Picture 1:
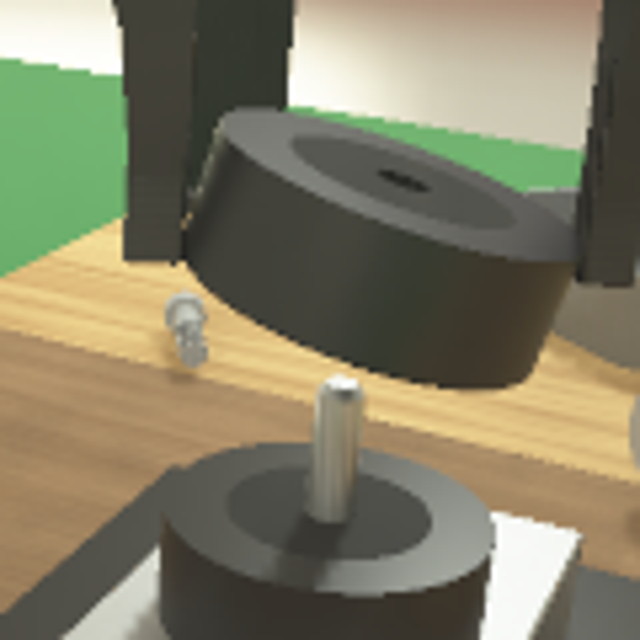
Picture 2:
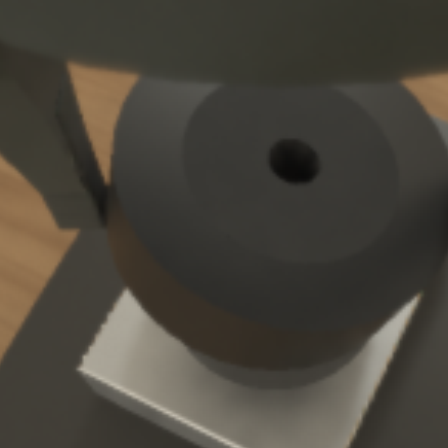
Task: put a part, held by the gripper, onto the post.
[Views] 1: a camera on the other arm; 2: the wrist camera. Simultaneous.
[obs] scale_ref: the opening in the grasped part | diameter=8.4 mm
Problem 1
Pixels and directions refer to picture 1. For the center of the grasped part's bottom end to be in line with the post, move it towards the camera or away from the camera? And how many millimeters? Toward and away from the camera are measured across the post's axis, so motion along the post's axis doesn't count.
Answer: away, 15.0 mm
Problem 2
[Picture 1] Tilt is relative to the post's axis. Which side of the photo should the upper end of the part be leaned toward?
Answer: The left.
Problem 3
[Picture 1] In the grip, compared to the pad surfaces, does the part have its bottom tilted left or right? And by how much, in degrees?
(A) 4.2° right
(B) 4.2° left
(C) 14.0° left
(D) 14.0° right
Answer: C
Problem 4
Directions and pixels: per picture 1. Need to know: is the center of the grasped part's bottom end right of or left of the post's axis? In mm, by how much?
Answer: right, 0.8 mm
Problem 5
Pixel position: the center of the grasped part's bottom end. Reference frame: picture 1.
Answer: (355, 305)
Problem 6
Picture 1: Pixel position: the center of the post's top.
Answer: (342, 382)
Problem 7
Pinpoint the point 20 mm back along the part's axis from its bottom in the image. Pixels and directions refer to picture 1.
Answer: (402, 181)
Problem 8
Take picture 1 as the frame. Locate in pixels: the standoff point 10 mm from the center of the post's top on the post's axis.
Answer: (348, 324)
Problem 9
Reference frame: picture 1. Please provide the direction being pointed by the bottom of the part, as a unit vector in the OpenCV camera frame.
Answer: [-0.30, 0.88, 0.36]
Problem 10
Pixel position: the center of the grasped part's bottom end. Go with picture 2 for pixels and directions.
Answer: (264, 220)
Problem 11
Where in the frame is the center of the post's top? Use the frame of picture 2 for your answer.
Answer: (274, 200)
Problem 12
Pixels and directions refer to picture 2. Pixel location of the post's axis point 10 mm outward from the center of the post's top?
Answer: (274, 174)
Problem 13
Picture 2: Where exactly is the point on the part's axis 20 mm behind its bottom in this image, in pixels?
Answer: (294, 161)
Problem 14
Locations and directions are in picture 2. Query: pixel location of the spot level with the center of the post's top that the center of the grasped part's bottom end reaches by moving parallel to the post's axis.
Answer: (265, 265)
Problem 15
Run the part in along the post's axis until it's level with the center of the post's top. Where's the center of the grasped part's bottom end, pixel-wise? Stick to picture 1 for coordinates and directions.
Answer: (343, 418)
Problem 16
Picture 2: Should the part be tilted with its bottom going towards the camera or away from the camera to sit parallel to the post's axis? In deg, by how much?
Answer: towards, 0.9°
